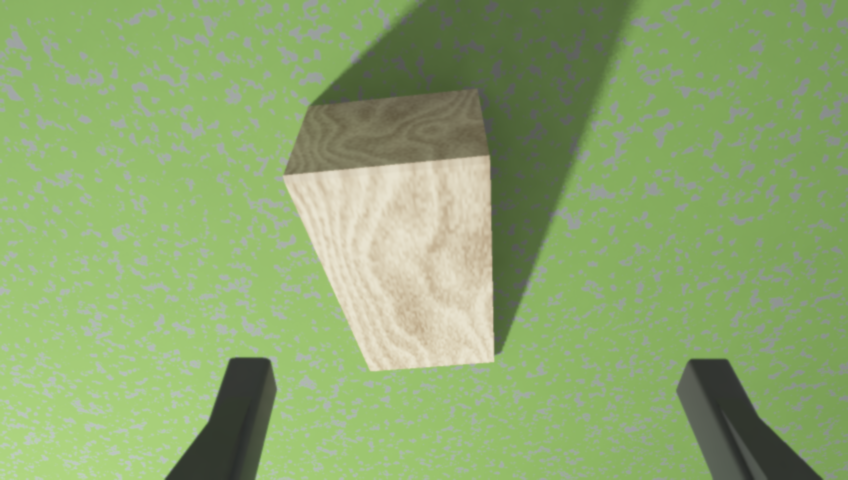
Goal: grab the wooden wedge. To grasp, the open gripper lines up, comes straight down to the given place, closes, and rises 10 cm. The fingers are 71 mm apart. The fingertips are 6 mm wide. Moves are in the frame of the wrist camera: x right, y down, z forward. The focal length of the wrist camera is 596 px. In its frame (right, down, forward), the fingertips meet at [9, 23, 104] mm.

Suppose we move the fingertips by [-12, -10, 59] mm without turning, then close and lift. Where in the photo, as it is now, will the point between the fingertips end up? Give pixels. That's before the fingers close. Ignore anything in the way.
[414, 288]

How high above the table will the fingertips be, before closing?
35 mm

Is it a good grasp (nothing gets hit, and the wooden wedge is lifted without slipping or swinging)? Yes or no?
No

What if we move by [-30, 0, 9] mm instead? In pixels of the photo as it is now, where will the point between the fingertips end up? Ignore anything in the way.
[314, 363]

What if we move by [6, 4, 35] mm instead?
[491, 358]
